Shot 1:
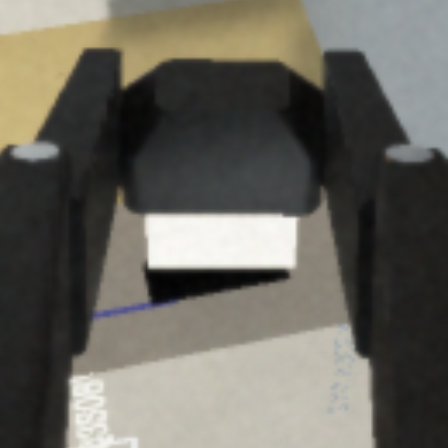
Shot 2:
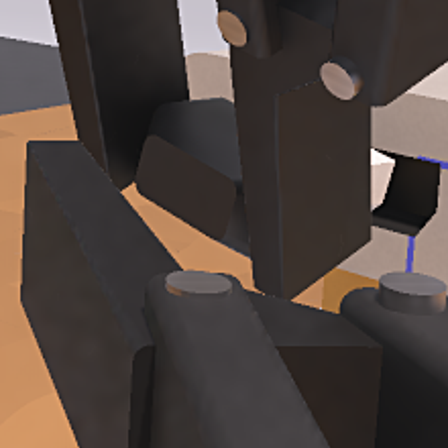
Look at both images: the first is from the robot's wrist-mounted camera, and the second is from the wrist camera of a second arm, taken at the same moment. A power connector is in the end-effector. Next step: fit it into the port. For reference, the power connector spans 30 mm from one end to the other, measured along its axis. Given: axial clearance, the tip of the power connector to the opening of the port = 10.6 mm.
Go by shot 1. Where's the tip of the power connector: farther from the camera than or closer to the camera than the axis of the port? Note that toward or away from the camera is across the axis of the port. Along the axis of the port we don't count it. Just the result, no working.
Closer
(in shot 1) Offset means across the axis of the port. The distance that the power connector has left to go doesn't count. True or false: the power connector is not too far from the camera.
True
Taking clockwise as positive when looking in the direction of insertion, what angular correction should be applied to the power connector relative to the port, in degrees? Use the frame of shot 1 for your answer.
-13°
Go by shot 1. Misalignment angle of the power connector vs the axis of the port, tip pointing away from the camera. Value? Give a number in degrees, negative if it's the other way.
0
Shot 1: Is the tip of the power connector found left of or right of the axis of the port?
Right
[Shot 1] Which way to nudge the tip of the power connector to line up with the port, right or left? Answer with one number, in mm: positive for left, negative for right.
+1.2
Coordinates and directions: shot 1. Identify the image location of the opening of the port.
(212, 260)
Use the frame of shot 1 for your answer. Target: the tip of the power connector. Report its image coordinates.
(221, 236)
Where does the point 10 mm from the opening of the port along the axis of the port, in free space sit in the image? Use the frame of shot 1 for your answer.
(212, 216)
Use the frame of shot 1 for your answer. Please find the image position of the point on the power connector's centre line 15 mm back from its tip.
(222, 163)
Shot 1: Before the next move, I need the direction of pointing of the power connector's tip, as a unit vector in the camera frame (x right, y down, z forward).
[0.00, 0.77, 0.64]
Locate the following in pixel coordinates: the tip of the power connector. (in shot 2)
(329, 165)
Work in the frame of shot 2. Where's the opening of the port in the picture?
(376, 187)
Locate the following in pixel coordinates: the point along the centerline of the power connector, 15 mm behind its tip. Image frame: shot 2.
(258, 175)
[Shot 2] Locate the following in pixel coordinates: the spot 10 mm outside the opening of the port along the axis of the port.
(331, 195)
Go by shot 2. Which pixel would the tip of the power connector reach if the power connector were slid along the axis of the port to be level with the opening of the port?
(376, 158)
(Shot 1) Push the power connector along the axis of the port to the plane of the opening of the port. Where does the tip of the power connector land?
(221, 284)
